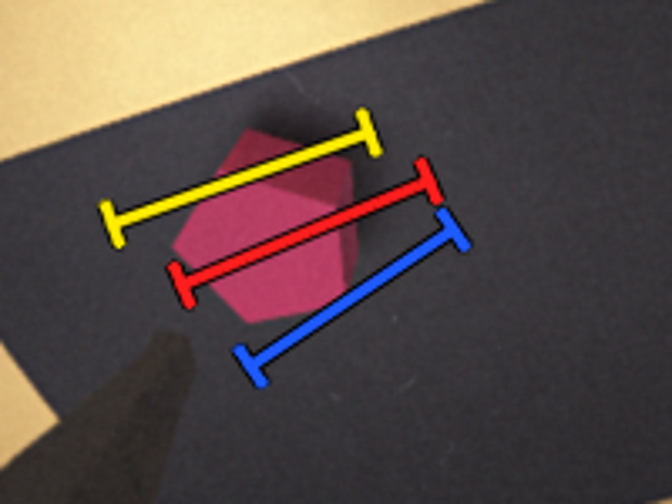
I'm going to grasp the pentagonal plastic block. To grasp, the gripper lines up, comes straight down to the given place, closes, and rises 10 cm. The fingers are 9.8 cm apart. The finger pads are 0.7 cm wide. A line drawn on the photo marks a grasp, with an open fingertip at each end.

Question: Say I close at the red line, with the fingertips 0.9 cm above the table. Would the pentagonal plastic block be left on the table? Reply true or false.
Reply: false
